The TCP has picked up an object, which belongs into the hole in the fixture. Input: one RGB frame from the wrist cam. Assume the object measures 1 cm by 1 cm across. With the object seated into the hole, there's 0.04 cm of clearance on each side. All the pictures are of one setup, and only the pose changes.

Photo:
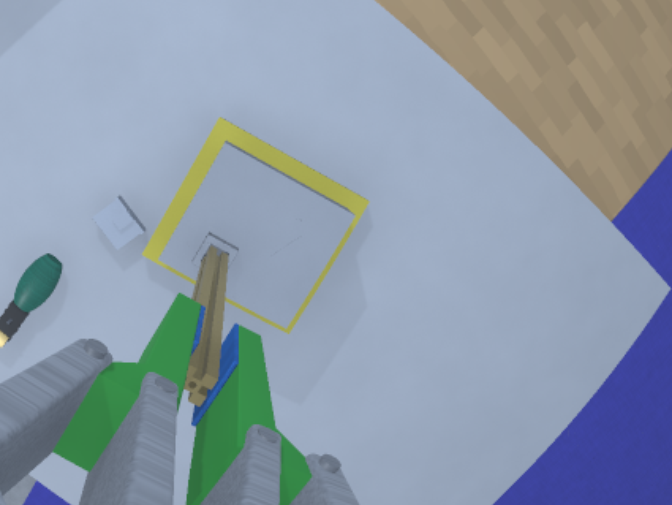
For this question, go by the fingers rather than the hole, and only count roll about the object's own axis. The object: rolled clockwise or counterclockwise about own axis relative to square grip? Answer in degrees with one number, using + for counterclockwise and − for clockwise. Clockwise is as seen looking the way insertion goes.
0
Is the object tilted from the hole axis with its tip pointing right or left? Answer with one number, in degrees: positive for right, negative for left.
0

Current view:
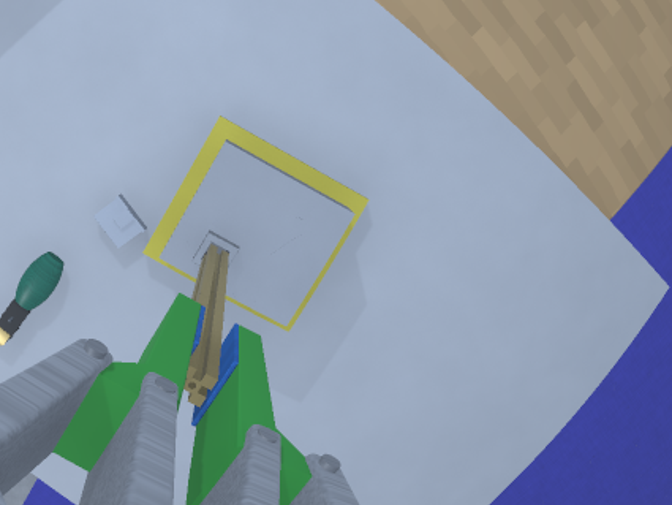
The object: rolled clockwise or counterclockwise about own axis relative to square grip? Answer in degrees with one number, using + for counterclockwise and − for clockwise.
0
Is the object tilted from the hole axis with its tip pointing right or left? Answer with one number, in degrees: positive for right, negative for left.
0

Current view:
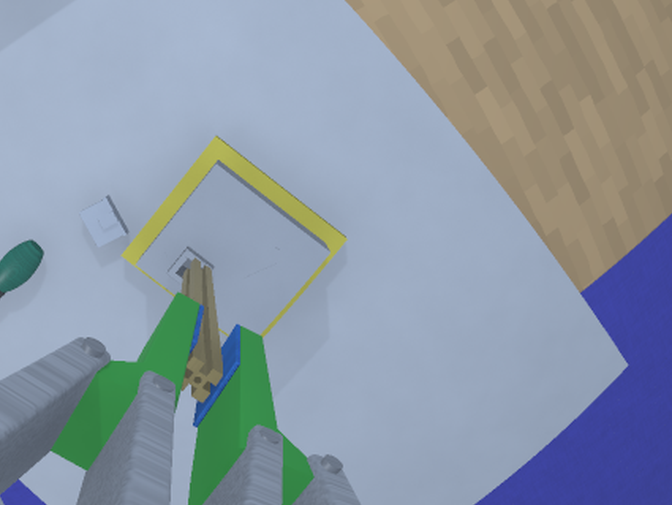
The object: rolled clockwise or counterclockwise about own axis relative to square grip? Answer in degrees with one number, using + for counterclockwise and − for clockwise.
-6
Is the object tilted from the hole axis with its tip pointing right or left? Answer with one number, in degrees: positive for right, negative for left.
-3

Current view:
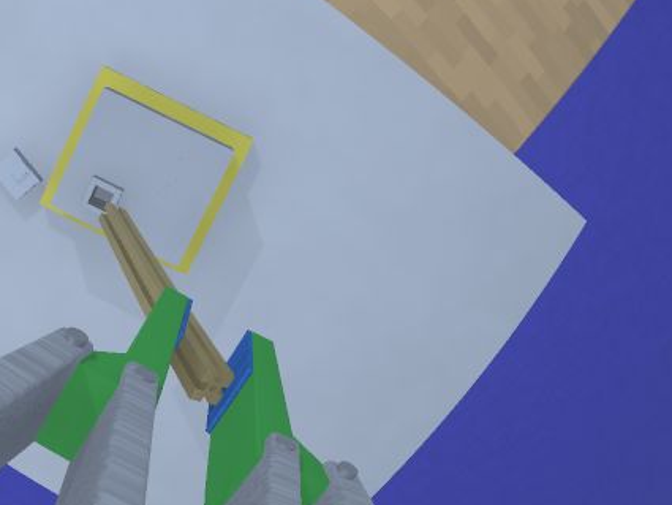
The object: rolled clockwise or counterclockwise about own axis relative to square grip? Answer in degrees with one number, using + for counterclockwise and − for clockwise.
1
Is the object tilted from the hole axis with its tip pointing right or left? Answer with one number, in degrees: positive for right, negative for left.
-19

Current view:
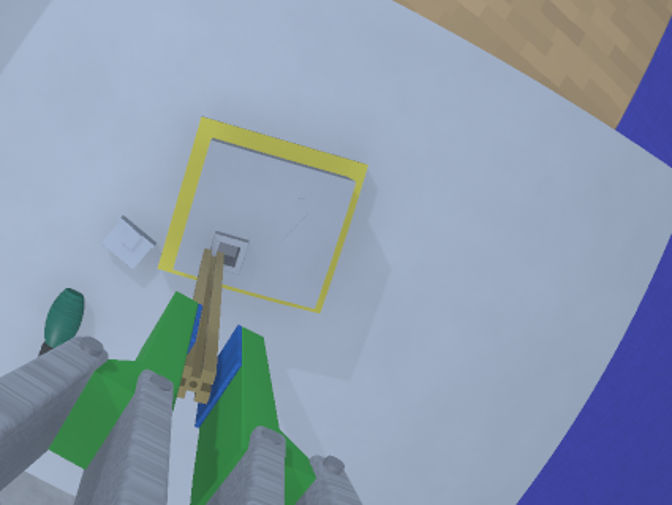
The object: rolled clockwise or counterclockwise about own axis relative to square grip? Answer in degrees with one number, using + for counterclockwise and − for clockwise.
15
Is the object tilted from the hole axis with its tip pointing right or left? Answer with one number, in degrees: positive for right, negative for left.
-1

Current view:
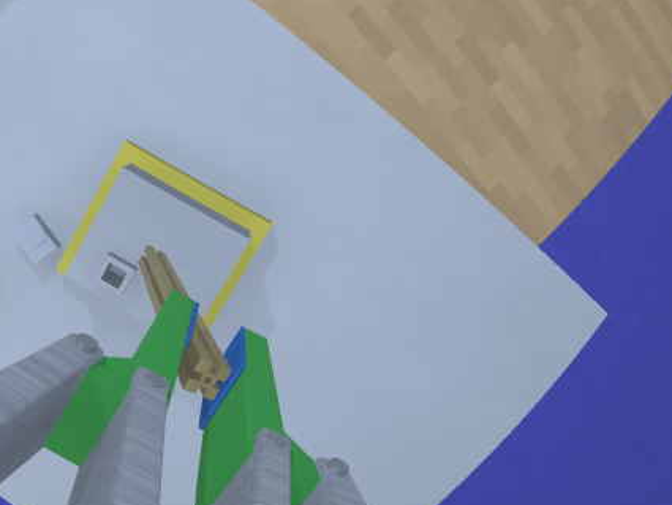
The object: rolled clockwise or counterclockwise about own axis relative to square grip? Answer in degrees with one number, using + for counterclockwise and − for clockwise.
1
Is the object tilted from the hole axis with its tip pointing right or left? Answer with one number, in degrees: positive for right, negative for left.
-15
